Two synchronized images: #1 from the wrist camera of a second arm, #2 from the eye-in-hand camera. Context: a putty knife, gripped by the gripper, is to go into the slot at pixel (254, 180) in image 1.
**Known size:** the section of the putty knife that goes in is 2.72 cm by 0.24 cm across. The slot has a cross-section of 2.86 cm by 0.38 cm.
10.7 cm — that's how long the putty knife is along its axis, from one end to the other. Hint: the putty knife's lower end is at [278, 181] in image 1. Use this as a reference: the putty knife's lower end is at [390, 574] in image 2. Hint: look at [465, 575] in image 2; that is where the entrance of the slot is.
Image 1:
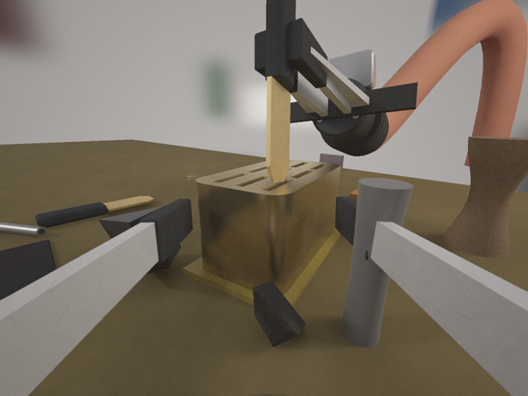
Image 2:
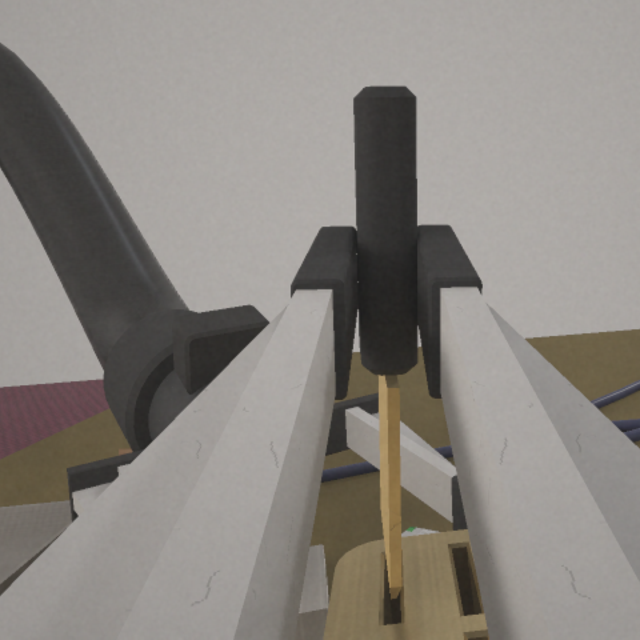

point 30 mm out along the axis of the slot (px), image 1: [253, 128]
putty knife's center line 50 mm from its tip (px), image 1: [279, 88]
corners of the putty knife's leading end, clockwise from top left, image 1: [271, 182], [282, 181], [284, 181], [273, 182]
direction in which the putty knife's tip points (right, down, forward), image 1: [-0.01, 0.99, 0.11]
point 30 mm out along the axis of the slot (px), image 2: [448, 443]
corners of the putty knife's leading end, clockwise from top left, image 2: [385, 552], [390, 552], [396, 598], [390, 599]
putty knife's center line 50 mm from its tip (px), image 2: [387, 367]
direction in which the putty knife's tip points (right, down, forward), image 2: [0.01, 0.98, 0.20]
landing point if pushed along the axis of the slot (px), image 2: [391, 581]
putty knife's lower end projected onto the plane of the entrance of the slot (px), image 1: [278, 184]
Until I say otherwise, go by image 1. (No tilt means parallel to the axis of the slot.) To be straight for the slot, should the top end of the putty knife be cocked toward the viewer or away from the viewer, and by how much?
Toward the viewer, 12°
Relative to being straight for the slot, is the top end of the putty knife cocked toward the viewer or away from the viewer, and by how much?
Away from the viewer, 12°
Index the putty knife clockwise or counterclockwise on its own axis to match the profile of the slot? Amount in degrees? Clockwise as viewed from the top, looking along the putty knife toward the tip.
clockwise, 4°
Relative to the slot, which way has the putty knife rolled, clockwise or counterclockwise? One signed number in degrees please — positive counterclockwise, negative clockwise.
+4
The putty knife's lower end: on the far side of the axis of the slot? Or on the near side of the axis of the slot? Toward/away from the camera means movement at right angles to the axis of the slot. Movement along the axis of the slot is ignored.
near side
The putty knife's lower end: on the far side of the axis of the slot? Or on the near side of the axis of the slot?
near side
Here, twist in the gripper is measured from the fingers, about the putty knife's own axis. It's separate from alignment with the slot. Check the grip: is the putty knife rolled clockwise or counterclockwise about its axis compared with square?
counterclockwise
